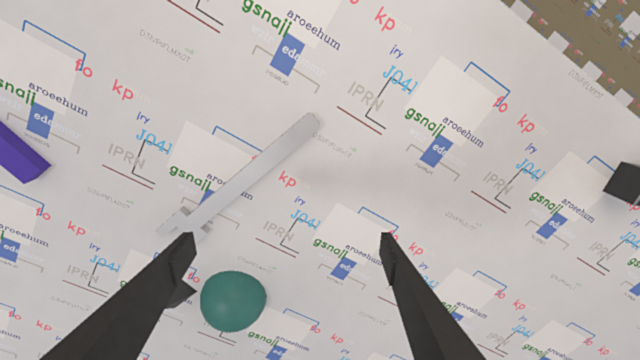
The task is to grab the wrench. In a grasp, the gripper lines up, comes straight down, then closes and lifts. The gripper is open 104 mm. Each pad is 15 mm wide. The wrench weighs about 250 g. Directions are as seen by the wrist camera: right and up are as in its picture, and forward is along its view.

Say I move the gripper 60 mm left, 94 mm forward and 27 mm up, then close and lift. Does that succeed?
No.
